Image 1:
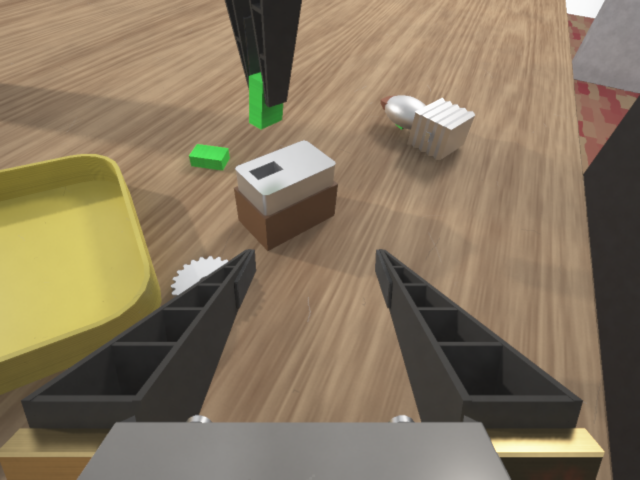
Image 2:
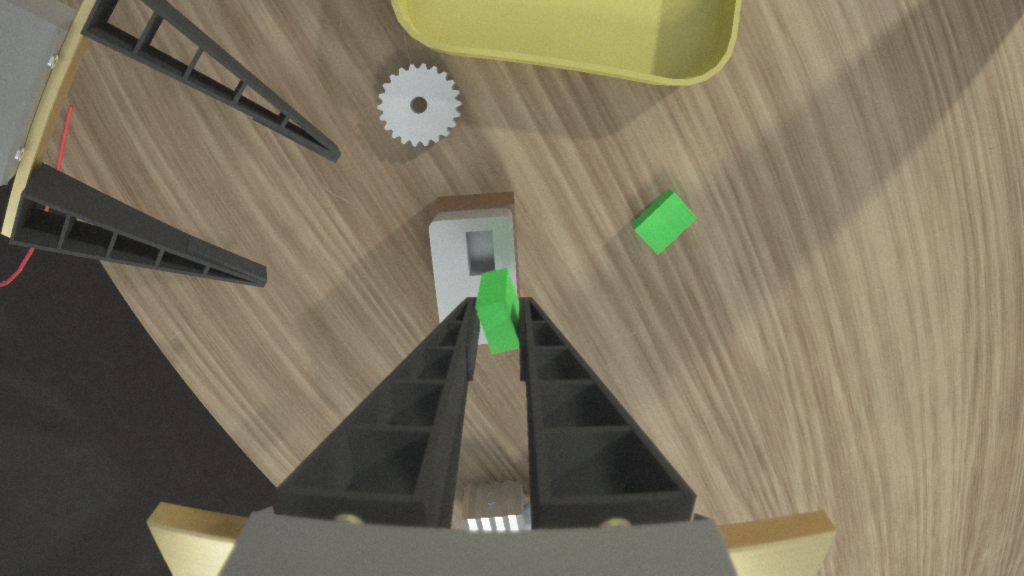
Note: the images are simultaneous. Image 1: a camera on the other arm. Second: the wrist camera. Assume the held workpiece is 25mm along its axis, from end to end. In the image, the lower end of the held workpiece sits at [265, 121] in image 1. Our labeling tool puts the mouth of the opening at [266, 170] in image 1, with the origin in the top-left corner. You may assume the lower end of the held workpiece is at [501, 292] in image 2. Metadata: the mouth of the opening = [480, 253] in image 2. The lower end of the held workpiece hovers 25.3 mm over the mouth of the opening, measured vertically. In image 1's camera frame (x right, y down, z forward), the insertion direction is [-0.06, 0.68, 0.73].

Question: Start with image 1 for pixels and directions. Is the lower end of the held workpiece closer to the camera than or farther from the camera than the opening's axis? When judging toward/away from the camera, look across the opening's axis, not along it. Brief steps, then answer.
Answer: Image 1: leading end at [265, 121], opening at [266, 170]
Image 2: leading end at [501, 292], opening at [480, 253]
Let g be the gap along the axis, d the offset away from image 1's camera, and s the offset to the right in image 1
s ≈ 1.4 mm
In image 1 it looks 26.3 mm out along the axis: 0.81 g + 0.59 d = 26.3
In image 2 it looks 9.0 mm across the axis (right is positive): 0.94 d - 0.33 s = 9.0
Solving: g = 25.1 mm, d = 10.1 mm
Answer: Farther
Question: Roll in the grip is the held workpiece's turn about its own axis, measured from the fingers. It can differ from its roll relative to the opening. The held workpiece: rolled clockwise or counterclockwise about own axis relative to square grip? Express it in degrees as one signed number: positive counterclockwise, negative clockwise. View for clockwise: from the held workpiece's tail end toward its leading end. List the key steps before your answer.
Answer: Across its leading end, its midline runs from [259, 118] to [272, 124]
Square in the fingers, that would run from [261, 117] to [270, 125]
So it's rolled about 16° counterclockwise
Answer: 16
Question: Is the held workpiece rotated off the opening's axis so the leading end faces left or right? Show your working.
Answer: Leading end at [265, 121]
10 mm back along its center line: [266, 104]
If it were straight, that would be at [264, 104]
The difference has a component of 1.6 px right
At about 1.91 px/mm, that's 1.6 / 1.91 = 0.8 mm
Its tail end leans asin(0.8 / 10) = 5° that way, so its leading end points left
Answer: Left
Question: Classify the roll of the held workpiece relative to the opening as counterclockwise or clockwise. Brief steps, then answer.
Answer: Across its leading end, its midline runs from [259, 118] to [272, 124]
Matched to the opening, that would run from [261, 117] to [270, 125]
So it's rolled about 12° counterclockwise
Answer: Counterclockwise
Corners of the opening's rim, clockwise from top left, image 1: [248, 171], [273, 160], [284, 169], [258, 180]
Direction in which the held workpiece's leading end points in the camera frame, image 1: [-0.15, 0.68, 0.71]
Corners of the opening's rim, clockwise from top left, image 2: [465, 231], [492, 230], [495, 274], [469, 276]
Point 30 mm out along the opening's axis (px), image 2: [476, 280]
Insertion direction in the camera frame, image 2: [-0.01, -0.36, 0.93]
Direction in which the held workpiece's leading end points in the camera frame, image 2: [0.02, -0.43, 0.90]
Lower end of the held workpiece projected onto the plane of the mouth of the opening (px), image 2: [501, 268]
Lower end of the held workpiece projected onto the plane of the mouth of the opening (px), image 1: [268, 160]
